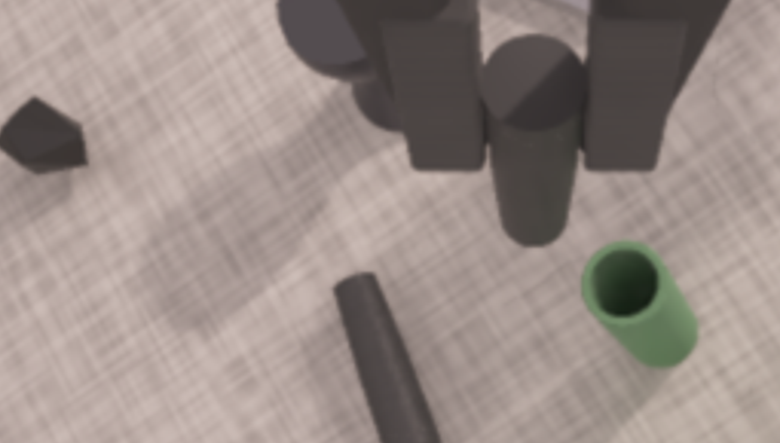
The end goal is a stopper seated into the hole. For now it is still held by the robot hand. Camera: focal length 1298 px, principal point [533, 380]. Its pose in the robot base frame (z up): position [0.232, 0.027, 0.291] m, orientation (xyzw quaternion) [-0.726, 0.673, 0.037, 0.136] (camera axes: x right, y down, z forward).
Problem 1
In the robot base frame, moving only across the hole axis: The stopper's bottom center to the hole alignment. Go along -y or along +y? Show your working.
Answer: Move right ≈ 6.4 mm, along [0.09, -1.00, 0.00]
Move down in the image ≈ 1.4 mm, along [-1.00, -0.09, 0.00]
y: 6.4 × -1.0 + 1.4 × -0.09 = -6.5 mm
Final answer: -y
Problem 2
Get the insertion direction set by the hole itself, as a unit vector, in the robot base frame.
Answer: [0.00, 0.00, -1.00]
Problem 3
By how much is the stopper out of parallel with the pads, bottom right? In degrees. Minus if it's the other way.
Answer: 0
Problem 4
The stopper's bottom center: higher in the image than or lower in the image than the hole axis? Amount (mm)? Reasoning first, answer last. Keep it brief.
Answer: Bottom at [533, 215], hole at [623, 283]
Gap along the axis ≈ 40.3 mm
Pushed straight in, it lands at [587, 277]
Its miss has a component of 7.8 px up in the image
Scale that way ≈ 5.55 px/mm
Offset = 7.8 / 5.55 = 1.4 mm
Final answer: 1.4 mm higher
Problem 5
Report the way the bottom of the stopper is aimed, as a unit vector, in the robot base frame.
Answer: [-0.14, 0.22, -0.97]
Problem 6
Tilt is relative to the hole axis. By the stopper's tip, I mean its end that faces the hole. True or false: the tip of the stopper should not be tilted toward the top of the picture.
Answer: False
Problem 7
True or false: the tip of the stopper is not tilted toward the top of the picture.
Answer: True
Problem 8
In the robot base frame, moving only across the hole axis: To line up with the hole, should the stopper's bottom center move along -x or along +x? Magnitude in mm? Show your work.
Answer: Move right ≈ 6.4 mm, along [0.09, -1.00, 0.00]
Move down in the image ≈ 1.4 mm, along [-1.00, -0.09, 0.00]
x: 6.4 × 0.09 + 1.4 × -1.0 = -0.8 mm
Final answer: 0.8 mm -x
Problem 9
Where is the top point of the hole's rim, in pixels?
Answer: [623, 248]
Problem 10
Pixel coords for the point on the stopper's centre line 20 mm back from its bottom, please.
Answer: [533, 157]
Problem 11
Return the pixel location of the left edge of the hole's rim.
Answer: [588, 285]
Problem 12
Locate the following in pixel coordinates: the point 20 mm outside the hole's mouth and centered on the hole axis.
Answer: [602, 255]
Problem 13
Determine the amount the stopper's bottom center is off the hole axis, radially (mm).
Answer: 6.6
